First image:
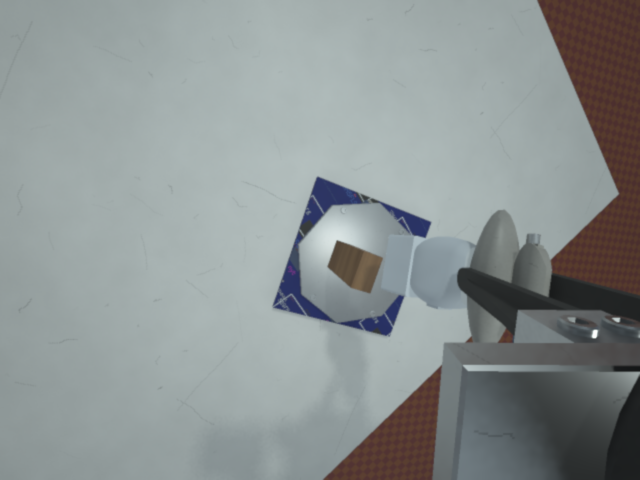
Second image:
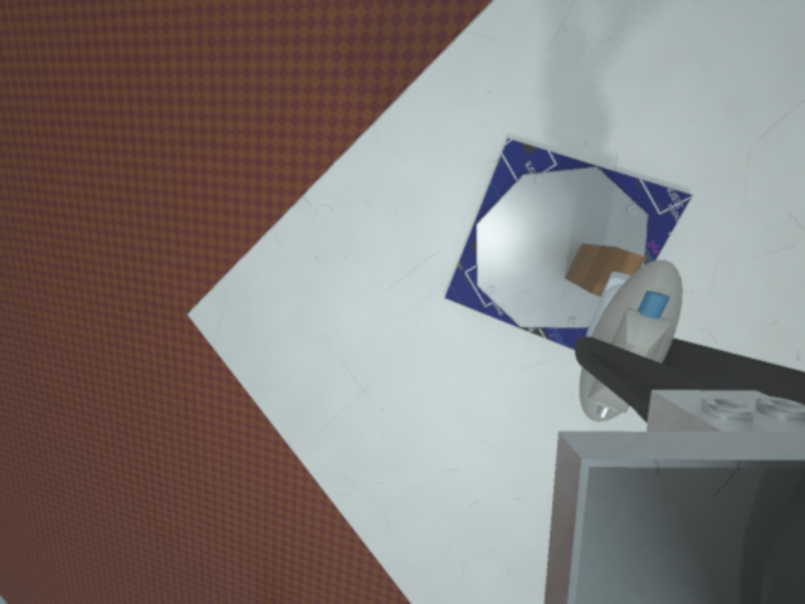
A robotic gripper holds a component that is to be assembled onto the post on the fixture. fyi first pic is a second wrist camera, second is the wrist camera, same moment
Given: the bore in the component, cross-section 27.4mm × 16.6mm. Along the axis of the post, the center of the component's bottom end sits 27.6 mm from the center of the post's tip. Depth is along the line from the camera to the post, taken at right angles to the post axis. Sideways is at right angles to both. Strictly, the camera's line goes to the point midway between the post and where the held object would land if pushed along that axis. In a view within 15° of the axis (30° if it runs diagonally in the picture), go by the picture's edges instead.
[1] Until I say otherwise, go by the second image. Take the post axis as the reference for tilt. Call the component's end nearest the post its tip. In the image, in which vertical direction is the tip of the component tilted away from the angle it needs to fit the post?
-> Up
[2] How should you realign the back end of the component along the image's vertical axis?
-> Tilt it up
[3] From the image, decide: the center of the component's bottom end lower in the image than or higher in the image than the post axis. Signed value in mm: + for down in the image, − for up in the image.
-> 13.2
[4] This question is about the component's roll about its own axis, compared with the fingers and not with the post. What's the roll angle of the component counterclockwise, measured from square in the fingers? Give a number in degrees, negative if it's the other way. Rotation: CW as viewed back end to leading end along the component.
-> -11.1
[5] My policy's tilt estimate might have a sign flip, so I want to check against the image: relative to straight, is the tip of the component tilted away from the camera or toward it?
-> The tip is tilted away from the camera.
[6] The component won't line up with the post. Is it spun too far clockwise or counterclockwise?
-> It's spun 7.2° too far counterclockwise.
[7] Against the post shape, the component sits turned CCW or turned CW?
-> CCW
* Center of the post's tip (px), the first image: (367, 272)
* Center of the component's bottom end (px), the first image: (396, 263)
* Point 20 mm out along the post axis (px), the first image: (380, 281)
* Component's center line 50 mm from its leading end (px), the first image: (492, 280)
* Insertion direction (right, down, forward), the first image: [-0.23, -0.12, 0.97]
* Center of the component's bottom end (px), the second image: (623, 309)
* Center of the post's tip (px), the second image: (618, 275)
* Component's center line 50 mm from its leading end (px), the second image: (625, 347)
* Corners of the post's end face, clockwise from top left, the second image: (615, 246), (646, 257), (620, 304), (591, 293)
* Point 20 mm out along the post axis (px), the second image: (634, 281)
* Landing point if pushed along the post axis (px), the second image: (602, 298)
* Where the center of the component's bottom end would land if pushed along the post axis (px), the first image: (375, 254)
